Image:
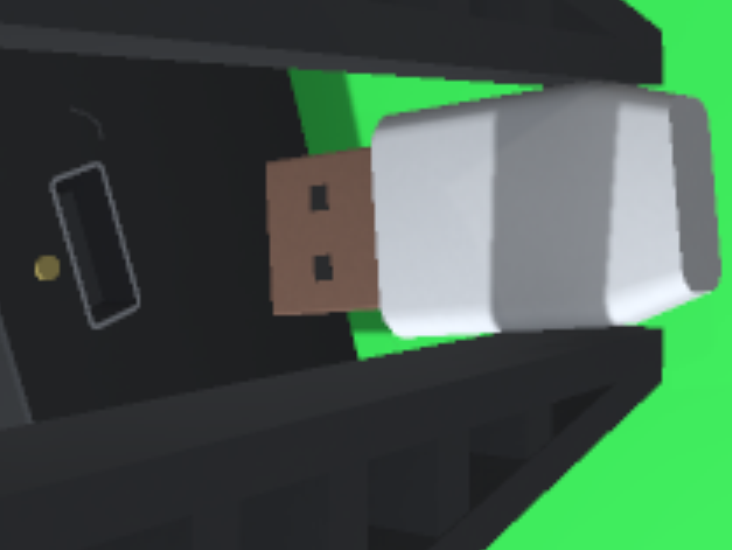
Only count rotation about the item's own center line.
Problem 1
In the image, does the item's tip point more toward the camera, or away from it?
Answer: away
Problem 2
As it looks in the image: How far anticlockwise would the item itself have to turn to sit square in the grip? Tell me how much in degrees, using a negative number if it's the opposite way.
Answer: +2
